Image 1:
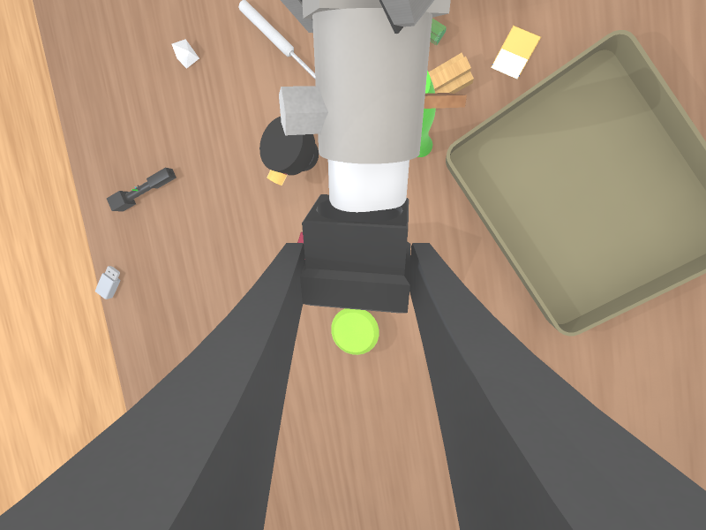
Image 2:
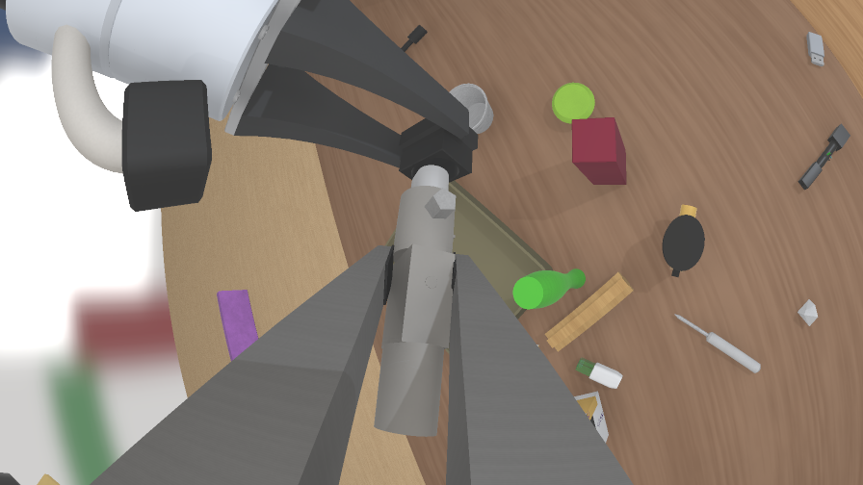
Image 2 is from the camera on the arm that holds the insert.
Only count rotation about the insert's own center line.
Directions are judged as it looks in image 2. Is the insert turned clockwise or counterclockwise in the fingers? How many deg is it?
Clockwise, 20°

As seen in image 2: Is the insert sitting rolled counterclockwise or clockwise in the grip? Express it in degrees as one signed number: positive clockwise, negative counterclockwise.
20
